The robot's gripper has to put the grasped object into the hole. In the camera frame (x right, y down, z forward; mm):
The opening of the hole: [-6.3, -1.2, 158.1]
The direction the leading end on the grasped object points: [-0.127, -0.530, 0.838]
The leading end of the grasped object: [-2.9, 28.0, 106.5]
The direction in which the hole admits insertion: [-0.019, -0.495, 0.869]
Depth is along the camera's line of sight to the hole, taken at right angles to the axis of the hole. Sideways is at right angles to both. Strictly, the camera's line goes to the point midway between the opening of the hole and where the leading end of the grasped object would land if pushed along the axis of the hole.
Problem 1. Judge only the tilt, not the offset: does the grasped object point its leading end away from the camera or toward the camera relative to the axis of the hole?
Toward

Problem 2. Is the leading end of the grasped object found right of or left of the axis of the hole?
Right

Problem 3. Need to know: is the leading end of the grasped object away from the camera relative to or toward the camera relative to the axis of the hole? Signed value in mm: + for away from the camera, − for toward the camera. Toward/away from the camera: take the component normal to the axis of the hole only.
-0.3

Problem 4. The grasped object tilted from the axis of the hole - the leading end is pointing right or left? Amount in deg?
6° left
